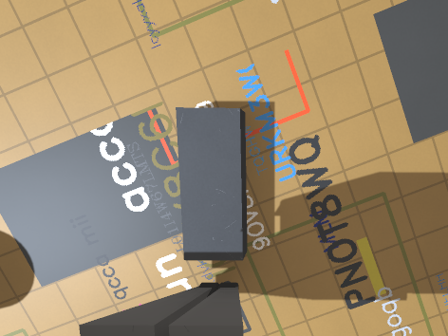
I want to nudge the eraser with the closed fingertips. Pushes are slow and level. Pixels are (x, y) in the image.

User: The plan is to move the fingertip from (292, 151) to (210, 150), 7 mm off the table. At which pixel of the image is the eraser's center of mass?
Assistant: (214, 185)

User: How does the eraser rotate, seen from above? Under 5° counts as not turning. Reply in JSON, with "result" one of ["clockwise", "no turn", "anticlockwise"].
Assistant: {"result": "anticlockwise"}
